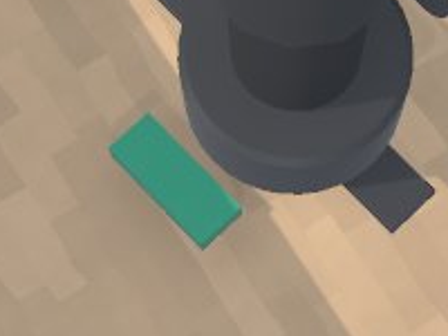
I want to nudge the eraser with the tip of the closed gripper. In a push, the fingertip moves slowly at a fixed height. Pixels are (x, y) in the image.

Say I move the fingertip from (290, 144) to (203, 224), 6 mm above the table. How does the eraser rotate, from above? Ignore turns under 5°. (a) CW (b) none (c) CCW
a
